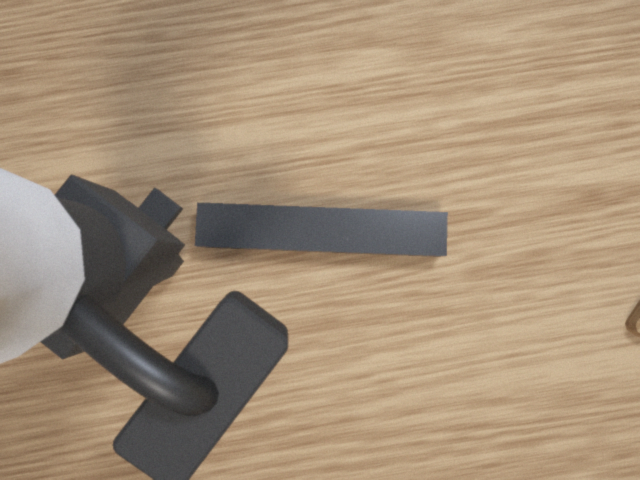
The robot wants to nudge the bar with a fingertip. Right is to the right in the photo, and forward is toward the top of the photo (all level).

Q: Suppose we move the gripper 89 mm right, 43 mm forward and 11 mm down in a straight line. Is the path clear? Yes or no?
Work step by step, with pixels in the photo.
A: Path of the gripper's tip: [176, 266] to [300, 210]
Height above the table: 16 mm to 5 mm
After 15 mm, a finger hits the bar at [196, 246].
Answer: No
